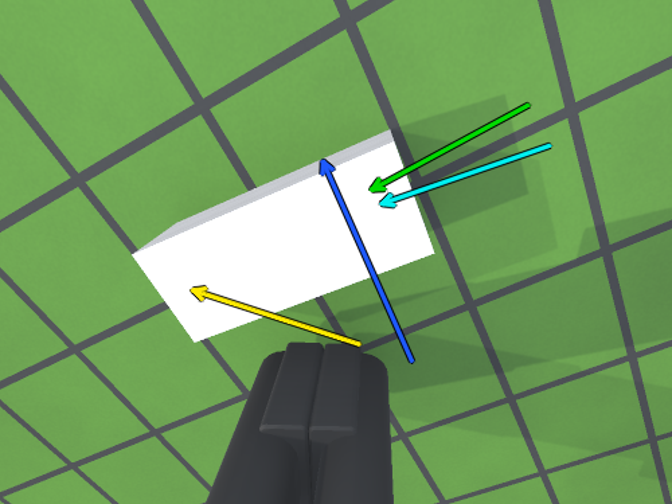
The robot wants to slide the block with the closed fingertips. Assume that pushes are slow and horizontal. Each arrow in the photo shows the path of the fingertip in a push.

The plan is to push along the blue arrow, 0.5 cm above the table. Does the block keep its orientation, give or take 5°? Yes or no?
No
